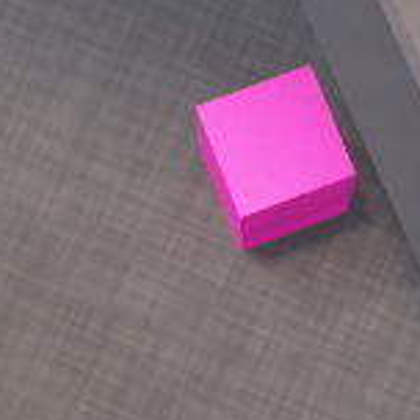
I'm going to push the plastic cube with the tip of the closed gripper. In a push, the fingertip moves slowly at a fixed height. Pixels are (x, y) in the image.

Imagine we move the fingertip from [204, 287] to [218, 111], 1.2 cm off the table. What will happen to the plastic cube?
It slides, and turns clockwise by about 20° (seen from above).
